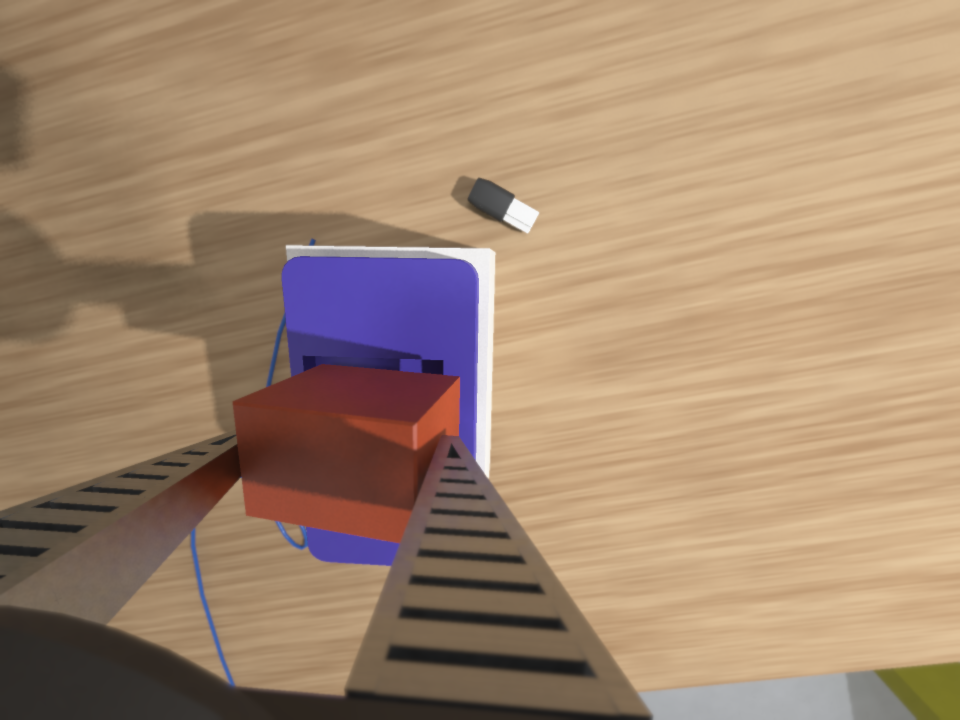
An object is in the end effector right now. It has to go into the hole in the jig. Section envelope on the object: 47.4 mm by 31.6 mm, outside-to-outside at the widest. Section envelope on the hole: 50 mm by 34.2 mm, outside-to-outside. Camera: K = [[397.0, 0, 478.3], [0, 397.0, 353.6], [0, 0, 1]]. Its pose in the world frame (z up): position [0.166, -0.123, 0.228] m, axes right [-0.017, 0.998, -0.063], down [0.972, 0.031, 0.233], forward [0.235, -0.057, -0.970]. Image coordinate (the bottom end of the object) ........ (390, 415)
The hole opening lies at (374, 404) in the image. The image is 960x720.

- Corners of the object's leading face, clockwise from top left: (325, 365), (458, 377), (457, 465), (330, 448)
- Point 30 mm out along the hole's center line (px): (340, 441)
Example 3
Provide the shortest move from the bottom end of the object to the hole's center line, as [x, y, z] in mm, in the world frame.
[0.3, -8.9, 0.0]
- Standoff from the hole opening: 10.4 mm
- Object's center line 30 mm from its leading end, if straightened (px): (358, 459)
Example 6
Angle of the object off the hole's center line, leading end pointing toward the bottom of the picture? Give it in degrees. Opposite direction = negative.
1
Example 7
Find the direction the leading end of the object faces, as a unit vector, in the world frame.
[0.01, 0.15, -0.99]
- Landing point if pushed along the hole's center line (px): (398, 404)
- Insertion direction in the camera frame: [0.06, -0.23, 0.97]
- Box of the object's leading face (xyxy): [325, 365, 458, 465]
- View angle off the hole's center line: 27°
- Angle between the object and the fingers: 9°
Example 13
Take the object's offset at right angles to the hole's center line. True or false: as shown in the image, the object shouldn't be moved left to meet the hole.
False
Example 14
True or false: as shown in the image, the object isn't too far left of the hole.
True
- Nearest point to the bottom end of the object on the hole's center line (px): (364, 415)
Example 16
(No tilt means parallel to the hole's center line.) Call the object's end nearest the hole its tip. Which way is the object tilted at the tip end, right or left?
Right
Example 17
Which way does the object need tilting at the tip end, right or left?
Left
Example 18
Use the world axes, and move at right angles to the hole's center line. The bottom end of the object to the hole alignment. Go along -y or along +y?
-y
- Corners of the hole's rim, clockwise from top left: (302, 355), (443, 360), (443, 450), (310, 444)
